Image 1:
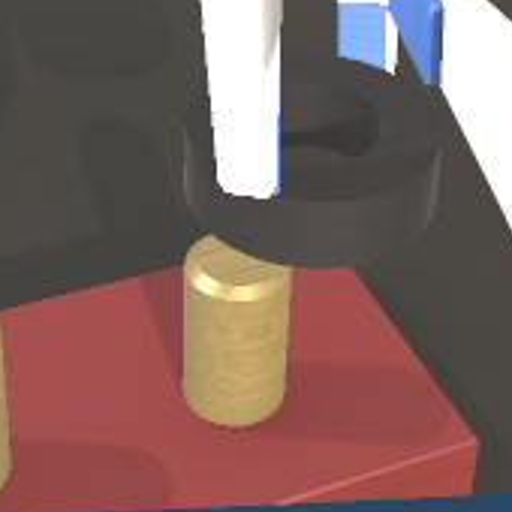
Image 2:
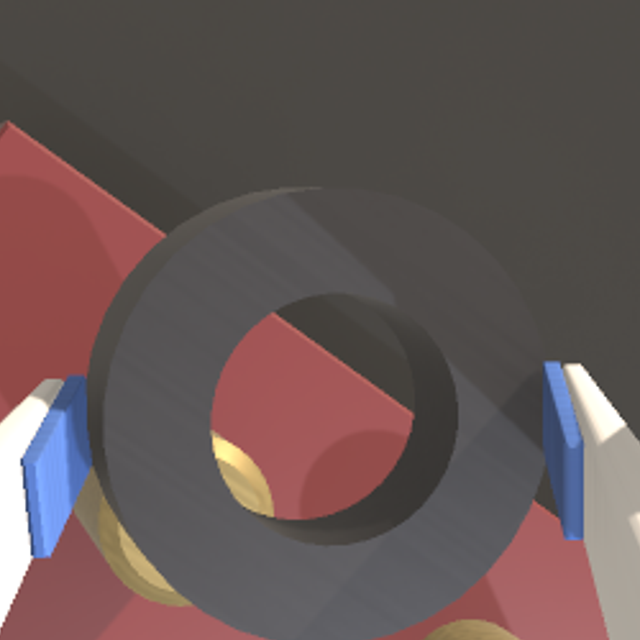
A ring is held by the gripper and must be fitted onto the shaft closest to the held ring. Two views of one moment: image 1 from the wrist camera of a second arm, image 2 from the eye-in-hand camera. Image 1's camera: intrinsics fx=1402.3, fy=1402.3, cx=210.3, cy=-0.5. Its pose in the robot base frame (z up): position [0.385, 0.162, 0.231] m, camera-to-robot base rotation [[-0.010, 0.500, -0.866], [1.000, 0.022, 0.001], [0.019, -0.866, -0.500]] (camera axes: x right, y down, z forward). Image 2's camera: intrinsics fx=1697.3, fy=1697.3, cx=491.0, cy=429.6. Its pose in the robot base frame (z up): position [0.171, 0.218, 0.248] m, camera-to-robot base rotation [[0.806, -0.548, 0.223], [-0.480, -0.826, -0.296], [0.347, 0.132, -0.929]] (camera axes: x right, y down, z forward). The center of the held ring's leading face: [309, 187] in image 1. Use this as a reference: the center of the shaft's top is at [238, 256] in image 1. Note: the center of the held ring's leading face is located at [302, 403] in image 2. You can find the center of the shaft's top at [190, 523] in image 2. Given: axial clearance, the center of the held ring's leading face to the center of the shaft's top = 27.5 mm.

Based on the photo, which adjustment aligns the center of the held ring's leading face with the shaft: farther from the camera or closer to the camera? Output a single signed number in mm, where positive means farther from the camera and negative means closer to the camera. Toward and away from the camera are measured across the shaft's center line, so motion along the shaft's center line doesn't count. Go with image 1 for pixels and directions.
13.4
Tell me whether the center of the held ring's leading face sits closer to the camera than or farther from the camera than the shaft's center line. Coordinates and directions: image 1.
closer
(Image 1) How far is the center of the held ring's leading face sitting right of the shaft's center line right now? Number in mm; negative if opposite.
11.9
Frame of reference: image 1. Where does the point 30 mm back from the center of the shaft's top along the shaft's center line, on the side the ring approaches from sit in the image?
[243, 125]
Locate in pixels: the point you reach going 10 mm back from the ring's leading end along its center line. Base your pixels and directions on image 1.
[312, 139]
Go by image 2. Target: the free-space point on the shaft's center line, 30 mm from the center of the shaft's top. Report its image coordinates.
[246, 579]
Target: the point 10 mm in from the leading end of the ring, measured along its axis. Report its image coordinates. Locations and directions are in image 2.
[328, 415]
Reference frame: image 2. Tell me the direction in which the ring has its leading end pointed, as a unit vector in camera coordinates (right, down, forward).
[-0.35, -0.13, 0.93]
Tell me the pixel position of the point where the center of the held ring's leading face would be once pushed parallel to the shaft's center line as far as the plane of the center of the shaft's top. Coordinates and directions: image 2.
[243, 375]
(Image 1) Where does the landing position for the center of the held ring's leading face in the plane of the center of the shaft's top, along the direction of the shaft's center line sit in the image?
[300, 309]
